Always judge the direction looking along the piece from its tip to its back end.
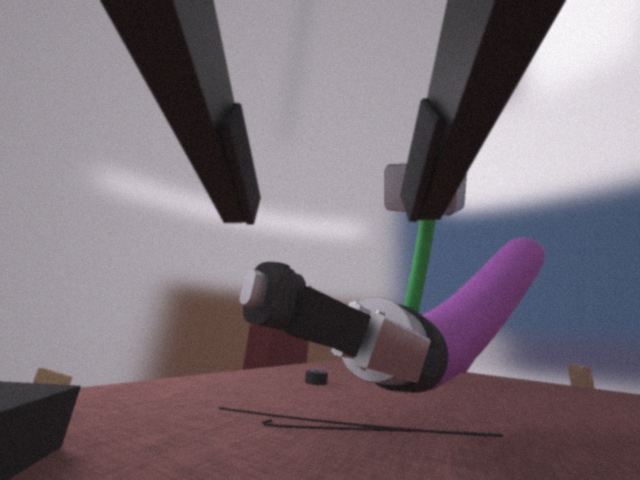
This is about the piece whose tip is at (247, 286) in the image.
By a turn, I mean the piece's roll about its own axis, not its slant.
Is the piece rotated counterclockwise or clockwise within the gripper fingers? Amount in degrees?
Counterclockwise, 17°
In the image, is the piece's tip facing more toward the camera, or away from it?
Toward
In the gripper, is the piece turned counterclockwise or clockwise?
Counterclockwise
